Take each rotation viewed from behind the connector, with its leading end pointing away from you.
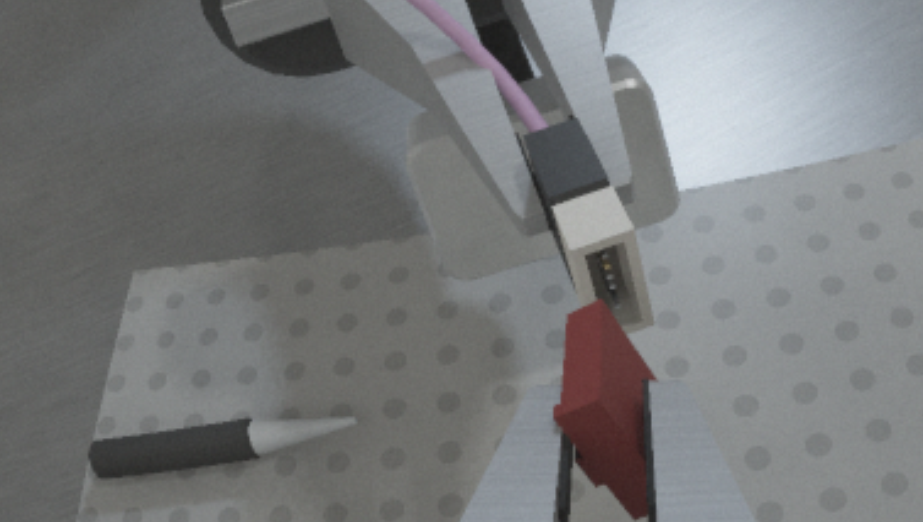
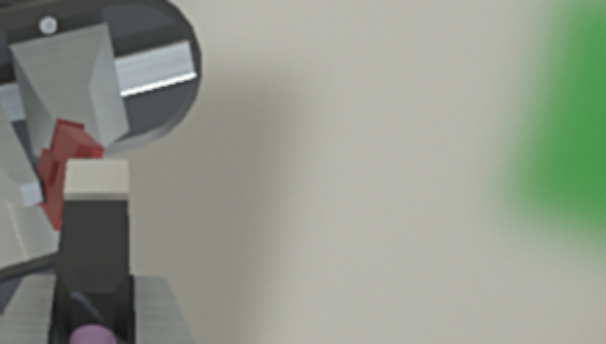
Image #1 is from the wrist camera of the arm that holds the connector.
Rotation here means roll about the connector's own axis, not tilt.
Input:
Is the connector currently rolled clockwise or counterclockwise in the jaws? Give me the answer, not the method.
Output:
counterclockwise
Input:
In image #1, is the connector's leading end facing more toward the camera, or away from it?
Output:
away
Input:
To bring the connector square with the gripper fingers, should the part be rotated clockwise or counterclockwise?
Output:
clockwise
